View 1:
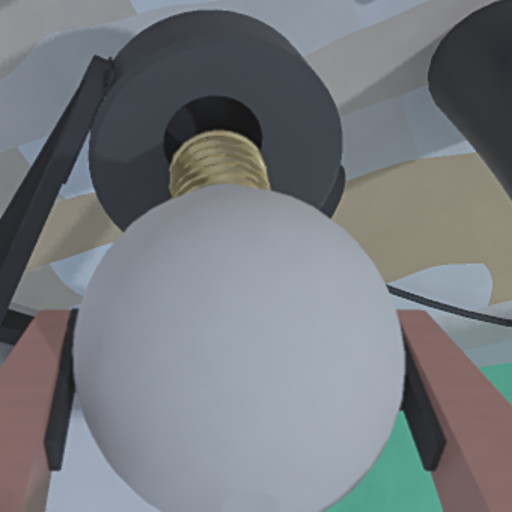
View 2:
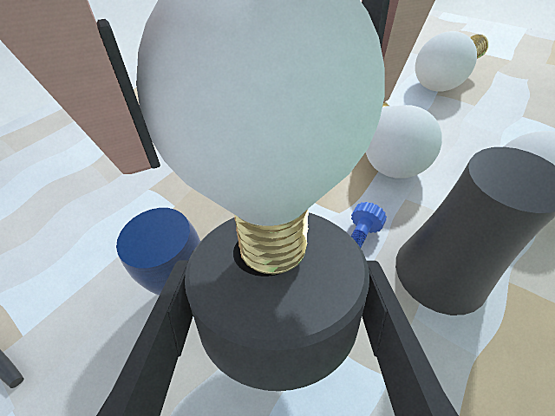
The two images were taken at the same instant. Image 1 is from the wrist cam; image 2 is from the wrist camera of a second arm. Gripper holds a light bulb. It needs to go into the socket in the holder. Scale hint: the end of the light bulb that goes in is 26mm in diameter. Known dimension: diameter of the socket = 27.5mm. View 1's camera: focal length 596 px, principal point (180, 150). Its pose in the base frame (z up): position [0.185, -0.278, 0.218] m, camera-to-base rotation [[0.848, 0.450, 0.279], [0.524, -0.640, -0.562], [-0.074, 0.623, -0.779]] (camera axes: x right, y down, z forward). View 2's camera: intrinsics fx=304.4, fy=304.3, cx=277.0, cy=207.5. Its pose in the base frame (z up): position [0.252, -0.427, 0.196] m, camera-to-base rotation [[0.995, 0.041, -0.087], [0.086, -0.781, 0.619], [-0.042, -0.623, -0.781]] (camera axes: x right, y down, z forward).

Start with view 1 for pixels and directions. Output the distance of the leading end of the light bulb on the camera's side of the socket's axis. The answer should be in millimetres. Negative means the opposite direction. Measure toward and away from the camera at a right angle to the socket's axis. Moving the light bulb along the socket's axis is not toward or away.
-5

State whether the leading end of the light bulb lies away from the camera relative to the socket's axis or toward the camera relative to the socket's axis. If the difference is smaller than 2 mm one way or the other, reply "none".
Away

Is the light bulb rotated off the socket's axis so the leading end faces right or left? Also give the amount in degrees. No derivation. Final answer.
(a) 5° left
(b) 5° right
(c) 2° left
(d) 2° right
b

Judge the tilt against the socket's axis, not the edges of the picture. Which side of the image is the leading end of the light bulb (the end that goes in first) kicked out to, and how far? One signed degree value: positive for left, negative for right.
-5°

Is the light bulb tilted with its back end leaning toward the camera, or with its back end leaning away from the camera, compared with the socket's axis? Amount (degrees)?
Away, 4°

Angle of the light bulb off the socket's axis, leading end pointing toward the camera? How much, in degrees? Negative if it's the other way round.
+4
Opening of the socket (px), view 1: (213, 142)
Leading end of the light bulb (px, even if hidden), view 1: (217, 169)
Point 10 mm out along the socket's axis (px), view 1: (217, 158)
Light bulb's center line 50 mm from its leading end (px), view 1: (230, 305)
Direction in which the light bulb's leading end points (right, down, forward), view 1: [0.00, -0.52, 0.86]
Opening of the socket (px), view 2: (266, 250)
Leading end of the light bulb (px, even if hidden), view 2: (273, 248)
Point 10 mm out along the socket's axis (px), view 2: (265, 232)
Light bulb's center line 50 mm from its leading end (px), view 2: (265, 131)
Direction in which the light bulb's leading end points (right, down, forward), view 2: [0.04, 0.73, 0.68]
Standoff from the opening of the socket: 6 mm
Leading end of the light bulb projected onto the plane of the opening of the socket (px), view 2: (274, 258)
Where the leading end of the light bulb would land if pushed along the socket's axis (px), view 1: (215, 159)

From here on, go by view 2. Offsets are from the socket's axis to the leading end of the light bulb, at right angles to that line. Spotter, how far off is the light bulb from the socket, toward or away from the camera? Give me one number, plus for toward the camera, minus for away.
+5 mm

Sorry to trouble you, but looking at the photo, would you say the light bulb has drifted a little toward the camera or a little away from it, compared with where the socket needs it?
toward

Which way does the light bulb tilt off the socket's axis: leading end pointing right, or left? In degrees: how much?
Right, 1°
